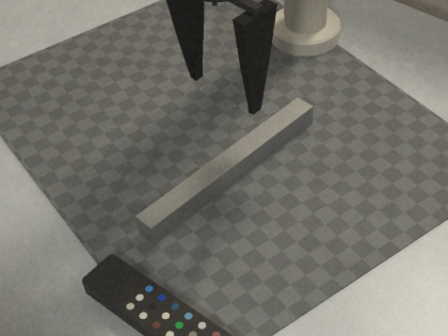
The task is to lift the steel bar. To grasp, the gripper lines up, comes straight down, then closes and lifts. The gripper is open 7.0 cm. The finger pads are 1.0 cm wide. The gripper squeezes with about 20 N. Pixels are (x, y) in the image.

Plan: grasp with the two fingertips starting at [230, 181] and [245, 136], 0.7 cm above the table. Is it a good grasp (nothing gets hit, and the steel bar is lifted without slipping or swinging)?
No.
